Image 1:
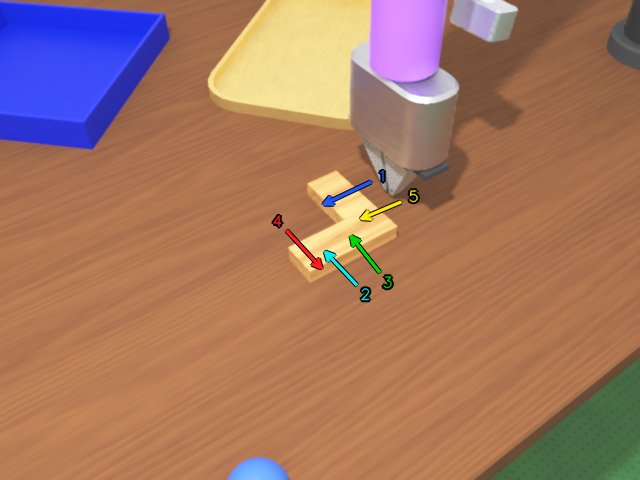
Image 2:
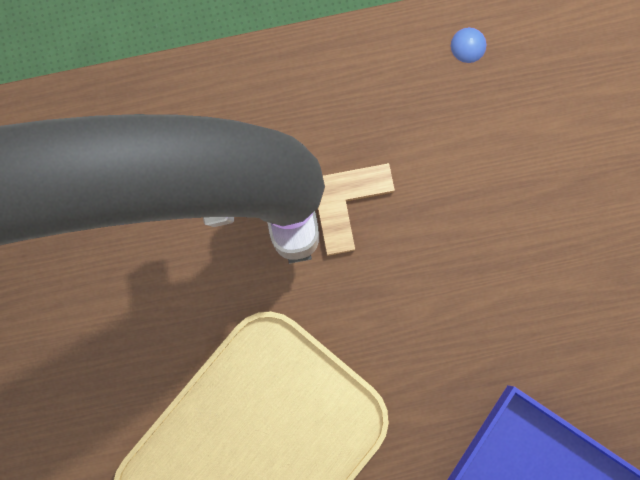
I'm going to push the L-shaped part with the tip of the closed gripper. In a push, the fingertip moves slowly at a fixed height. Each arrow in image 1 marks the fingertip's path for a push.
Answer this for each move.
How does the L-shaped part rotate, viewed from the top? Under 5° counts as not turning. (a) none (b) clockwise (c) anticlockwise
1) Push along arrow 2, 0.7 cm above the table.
b
